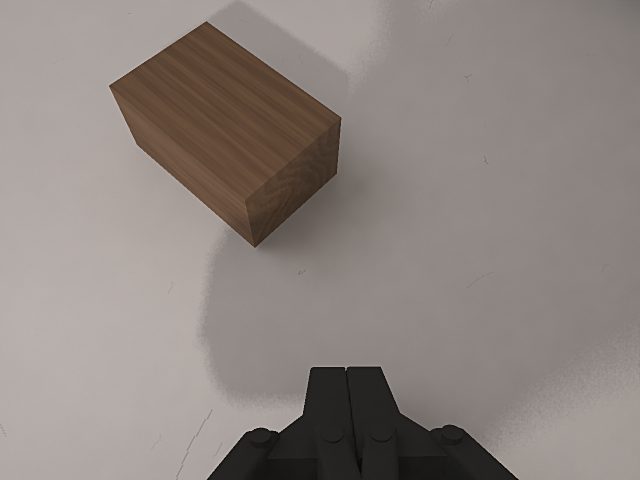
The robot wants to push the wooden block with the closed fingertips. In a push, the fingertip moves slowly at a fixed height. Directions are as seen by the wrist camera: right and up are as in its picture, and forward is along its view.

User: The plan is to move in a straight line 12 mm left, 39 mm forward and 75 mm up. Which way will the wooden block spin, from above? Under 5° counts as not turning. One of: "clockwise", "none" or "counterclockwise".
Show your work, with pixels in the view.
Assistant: The push goes from [345, 397] to [306, 147].
In the view, it goes mostly up.
The center of mass is at [230, 132].
The push's line passes right of the center of mass.
Pushing up, right of the center of mass, turns it counterclockwise.
Answer: counterclockwise
